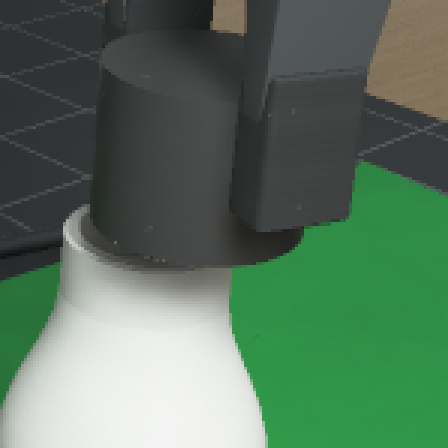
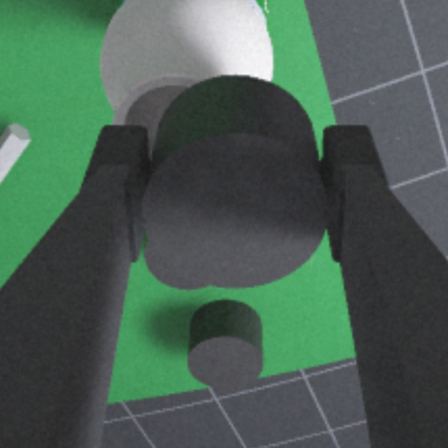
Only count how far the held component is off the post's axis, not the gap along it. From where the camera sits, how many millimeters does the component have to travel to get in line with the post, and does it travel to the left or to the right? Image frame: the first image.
7.4 mm, to the left
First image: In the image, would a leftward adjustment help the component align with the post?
Yes
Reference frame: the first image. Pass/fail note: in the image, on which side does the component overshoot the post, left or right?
Right
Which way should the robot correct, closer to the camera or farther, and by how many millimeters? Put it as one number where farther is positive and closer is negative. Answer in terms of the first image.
+11.3 mm
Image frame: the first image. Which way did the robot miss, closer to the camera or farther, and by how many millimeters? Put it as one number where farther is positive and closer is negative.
-11.3 mm
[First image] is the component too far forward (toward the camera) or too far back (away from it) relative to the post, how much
too far forward, 11.3 mm
